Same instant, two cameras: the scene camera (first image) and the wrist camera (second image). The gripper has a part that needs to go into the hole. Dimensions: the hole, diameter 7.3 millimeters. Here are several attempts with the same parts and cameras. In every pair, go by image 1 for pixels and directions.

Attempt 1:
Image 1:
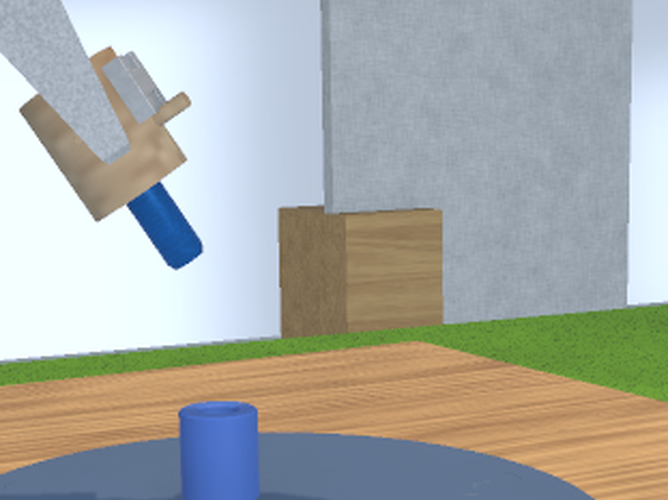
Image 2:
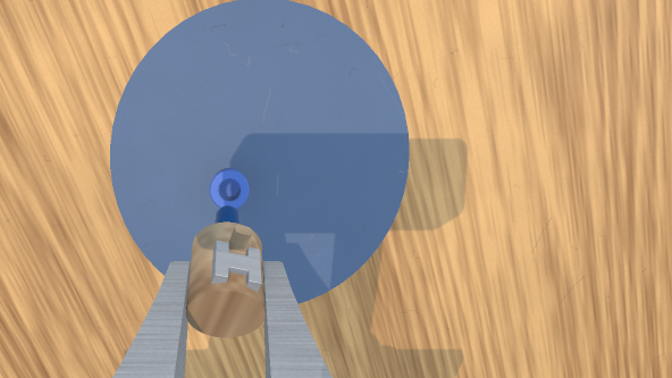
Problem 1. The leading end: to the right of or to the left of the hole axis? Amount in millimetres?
4.0 mm left
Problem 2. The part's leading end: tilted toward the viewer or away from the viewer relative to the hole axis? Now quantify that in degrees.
1.7° away
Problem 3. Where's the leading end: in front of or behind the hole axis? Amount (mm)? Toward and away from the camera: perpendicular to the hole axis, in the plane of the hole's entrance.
0.1 mm in front
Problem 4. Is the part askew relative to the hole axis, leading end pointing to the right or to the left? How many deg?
32.2° right
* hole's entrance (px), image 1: (217, 408)
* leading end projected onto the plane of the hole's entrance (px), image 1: (194, 409)

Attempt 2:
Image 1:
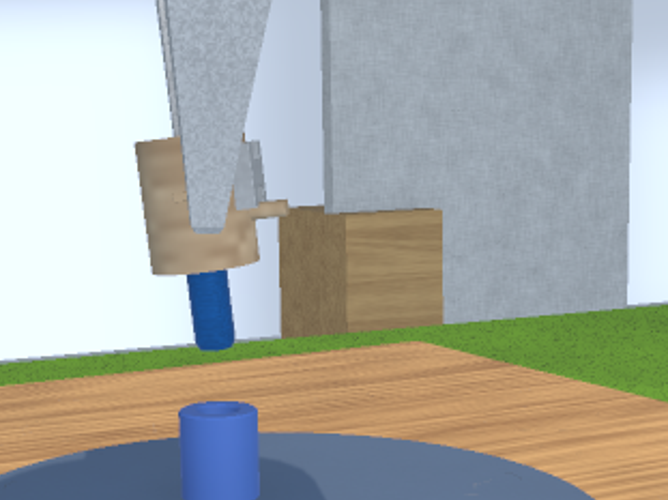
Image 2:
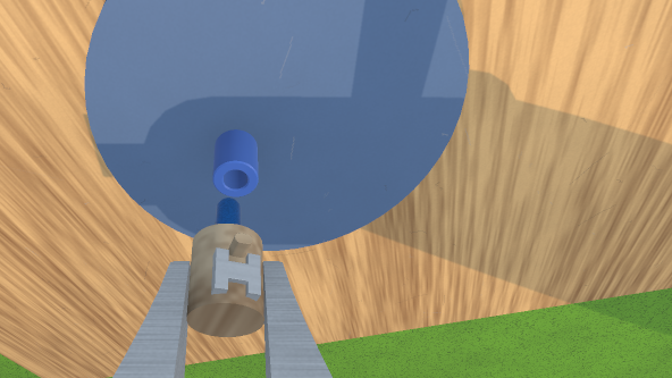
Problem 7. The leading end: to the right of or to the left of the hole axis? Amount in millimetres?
0.1 mm right
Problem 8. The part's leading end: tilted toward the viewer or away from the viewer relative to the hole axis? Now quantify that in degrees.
0.1° away
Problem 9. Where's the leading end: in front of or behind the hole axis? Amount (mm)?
1.9 mm behind
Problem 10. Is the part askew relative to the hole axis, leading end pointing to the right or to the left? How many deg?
5.5° right
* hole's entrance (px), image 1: (217, 408)
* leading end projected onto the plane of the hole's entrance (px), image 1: (218, 406)
